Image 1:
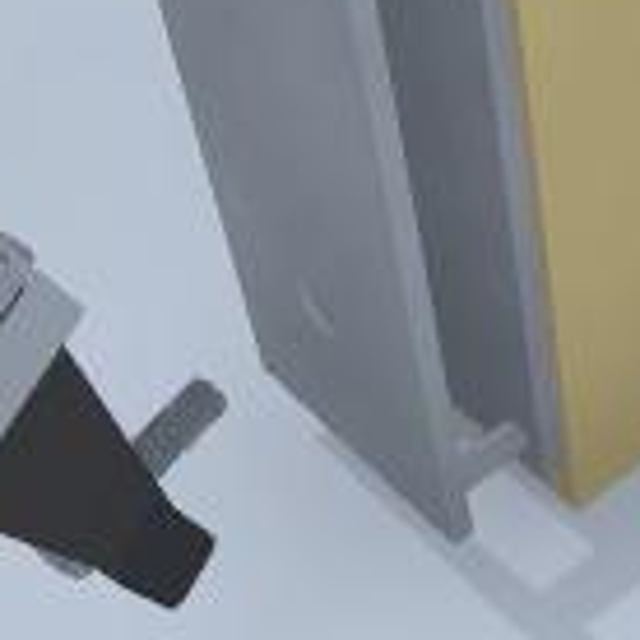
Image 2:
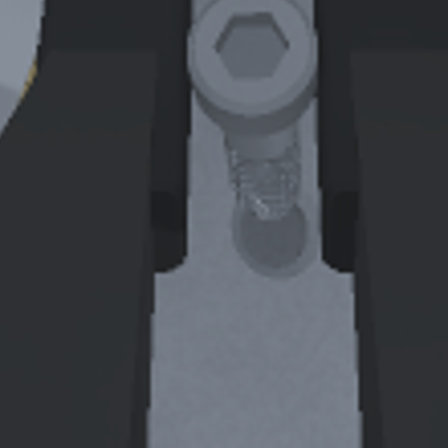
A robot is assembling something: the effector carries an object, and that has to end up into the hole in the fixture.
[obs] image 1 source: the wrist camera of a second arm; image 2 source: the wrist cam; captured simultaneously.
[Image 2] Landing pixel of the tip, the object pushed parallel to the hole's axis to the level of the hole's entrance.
[219, 232]
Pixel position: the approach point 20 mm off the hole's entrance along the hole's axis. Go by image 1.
[191, 385]
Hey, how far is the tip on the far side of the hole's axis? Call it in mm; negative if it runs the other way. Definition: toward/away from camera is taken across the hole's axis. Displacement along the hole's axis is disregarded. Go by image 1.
-5
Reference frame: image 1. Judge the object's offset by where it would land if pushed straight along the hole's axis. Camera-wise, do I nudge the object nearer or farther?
farther
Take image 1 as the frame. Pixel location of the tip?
[210, 392]
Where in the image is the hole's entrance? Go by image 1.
[316, 307]
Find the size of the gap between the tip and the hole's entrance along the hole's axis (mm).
20 mm
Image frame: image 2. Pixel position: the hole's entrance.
[277, 227]
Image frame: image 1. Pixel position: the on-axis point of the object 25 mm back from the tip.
[72, 534]
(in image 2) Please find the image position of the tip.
[266, 184]
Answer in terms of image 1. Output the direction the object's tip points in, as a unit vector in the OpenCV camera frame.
[0.53, -0.61, 0.58]
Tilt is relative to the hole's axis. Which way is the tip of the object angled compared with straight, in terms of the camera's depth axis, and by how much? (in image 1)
Away from the camera, 10.3°
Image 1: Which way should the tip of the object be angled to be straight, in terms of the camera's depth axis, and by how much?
Toward the camera, 10.3°
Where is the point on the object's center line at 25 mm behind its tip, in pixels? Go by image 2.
[253, 64]
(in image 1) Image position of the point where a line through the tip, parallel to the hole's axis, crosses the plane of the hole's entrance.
[335, 314]
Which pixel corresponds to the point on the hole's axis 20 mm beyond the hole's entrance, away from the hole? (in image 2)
[332, 178]
